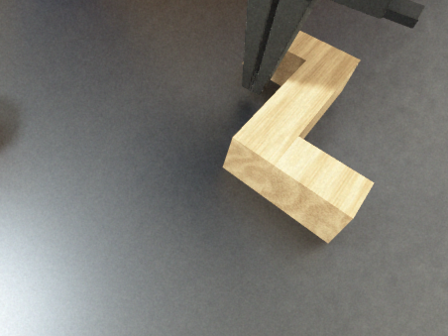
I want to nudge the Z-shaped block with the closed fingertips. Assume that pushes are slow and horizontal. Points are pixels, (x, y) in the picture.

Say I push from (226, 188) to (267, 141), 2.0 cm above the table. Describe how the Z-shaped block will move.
It slides along with almost no turn.
